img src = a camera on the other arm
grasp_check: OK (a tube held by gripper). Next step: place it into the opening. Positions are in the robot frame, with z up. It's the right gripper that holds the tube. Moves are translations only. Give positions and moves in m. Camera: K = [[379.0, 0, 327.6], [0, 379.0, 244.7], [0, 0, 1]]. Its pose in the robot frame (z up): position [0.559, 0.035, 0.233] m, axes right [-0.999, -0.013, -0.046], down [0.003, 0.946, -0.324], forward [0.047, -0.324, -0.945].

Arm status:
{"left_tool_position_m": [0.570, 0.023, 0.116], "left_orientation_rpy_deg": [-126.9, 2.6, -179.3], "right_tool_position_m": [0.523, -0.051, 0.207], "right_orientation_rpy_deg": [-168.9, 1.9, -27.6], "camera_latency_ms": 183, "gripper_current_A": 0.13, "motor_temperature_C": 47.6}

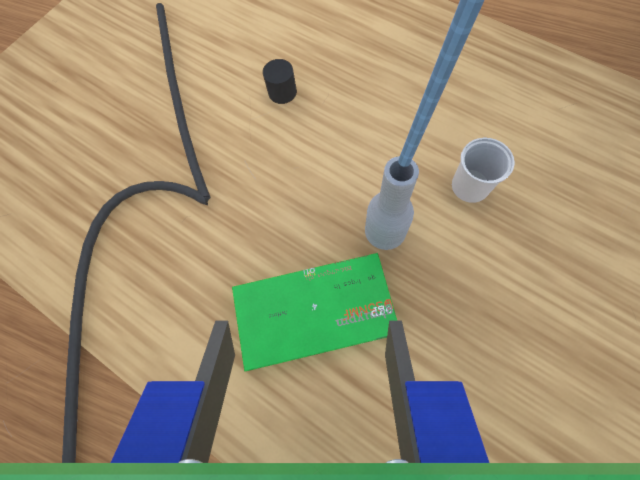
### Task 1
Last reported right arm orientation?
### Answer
[-168.9, 1.9, -27.6]

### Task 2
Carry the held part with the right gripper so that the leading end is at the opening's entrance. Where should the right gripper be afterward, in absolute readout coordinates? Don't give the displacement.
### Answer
[0.523, -0.051, 0.199]
